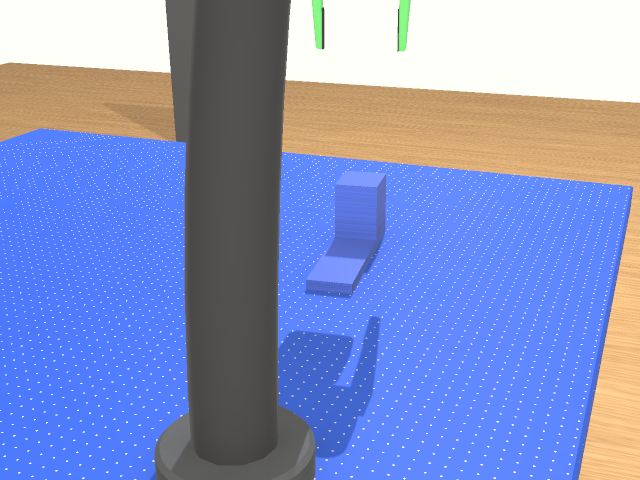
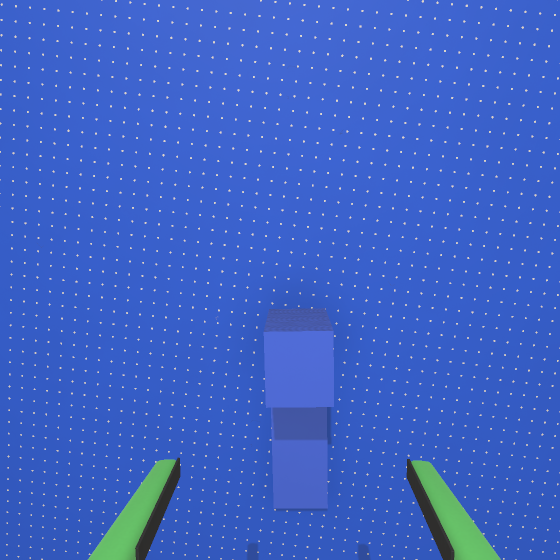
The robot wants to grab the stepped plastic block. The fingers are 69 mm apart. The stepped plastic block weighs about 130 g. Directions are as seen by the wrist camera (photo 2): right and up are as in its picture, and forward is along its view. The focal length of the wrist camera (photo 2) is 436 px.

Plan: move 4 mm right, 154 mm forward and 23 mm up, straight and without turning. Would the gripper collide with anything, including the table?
No.
